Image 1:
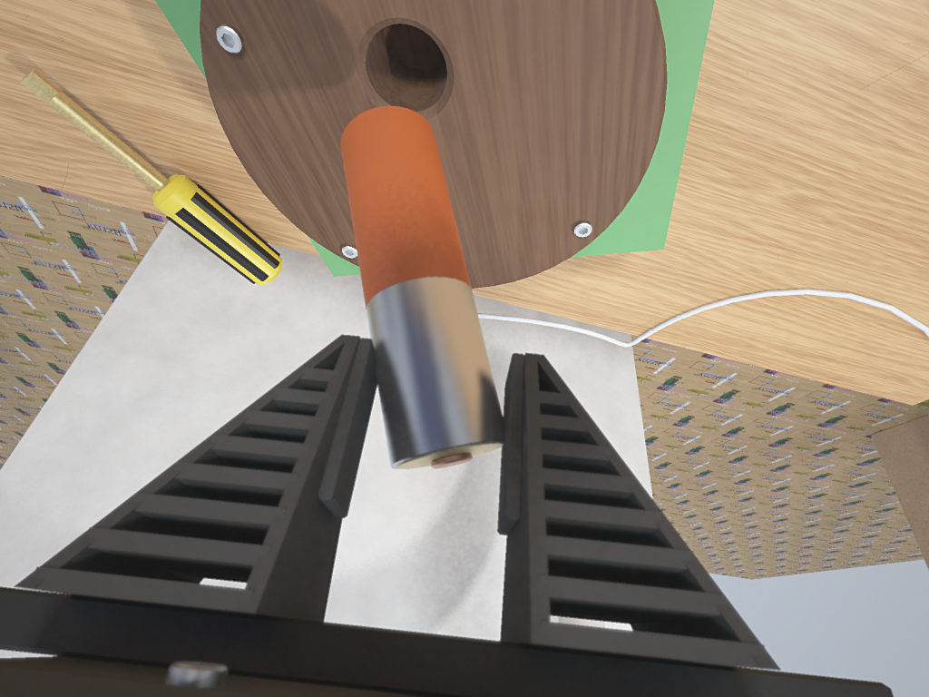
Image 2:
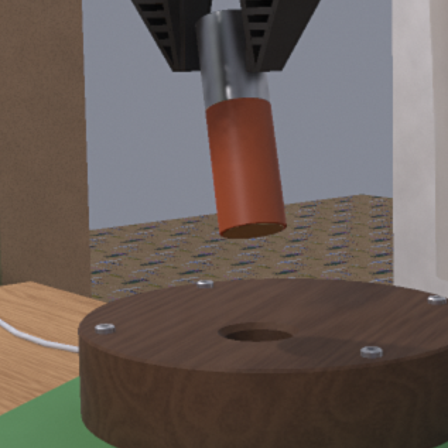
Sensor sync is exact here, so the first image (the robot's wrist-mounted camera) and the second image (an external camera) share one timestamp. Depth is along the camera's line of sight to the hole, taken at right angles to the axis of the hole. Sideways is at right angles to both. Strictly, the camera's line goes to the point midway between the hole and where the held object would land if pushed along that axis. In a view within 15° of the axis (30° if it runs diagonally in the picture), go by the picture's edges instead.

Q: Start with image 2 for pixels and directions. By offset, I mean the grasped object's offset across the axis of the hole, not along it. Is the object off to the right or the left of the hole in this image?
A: The left
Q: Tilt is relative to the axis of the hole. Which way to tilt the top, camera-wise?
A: Toward the camera.
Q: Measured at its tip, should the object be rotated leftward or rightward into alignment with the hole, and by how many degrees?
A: Leftward, 6°
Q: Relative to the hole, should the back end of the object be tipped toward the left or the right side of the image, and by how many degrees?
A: Toward the right side, 6 degrees
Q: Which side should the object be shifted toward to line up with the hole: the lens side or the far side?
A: the lens side
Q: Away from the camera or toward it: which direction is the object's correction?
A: Toward the camera.
